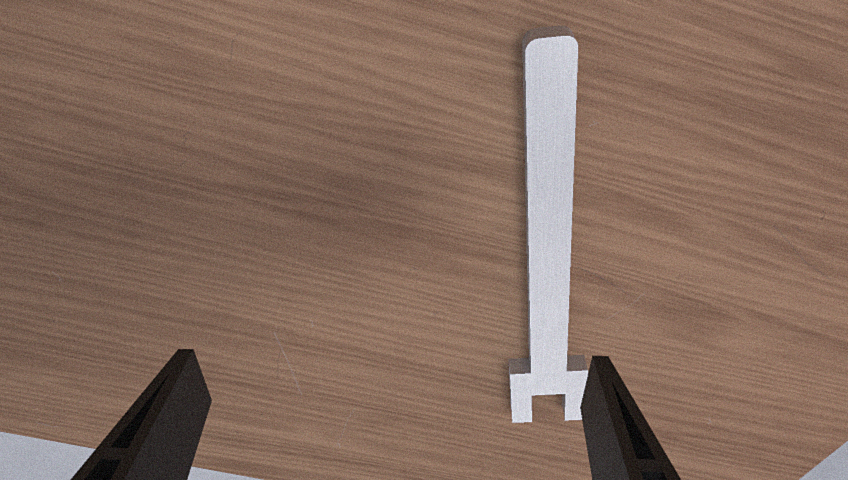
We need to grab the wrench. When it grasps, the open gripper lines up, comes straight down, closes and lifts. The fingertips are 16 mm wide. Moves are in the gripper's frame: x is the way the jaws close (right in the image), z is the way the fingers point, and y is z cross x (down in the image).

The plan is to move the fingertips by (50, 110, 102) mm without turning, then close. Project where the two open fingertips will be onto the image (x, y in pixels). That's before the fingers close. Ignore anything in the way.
(445, 359) and (621, 362)

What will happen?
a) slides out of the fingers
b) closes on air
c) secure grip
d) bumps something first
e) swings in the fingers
c
